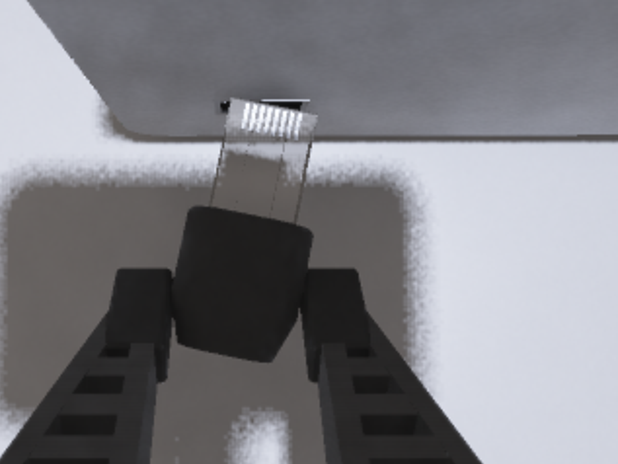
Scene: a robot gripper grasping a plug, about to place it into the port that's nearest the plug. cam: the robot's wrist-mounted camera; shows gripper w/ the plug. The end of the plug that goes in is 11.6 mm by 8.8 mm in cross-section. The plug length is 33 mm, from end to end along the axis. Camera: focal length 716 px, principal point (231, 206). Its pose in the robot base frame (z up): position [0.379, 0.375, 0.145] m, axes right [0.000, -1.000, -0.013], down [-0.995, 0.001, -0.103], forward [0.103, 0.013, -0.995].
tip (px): (273, 111)
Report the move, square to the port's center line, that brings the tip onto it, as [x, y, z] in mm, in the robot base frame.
[0.0, 1.5, -8.4]
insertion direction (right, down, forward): [0.00, -0.99, 0.10]
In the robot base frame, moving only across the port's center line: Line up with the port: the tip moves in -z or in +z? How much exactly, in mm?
8 mm -z
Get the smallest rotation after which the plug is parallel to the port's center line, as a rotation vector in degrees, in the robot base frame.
[0, 0, 12]
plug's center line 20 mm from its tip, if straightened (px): (274, 258)
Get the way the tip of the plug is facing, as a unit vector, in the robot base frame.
[0.98, -0.20, 0.00]
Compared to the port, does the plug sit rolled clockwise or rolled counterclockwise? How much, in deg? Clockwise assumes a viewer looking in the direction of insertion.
1° clockwise
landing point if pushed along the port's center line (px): (273, 92)
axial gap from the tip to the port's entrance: 3 mm
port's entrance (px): (260, 107)
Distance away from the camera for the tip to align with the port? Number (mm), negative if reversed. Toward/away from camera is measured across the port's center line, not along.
8
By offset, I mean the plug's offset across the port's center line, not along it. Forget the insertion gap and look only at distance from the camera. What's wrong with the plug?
Too close to the camera.
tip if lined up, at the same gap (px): (260, 124)
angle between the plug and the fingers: 50°
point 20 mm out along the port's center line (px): (261, 241)
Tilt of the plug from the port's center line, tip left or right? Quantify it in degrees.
12° right
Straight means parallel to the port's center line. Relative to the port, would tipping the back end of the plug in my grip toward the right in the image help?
Yes
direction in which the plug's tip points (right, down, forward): [0.20, -0.97, 0.10]
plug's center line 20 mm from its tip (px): (244, 255)
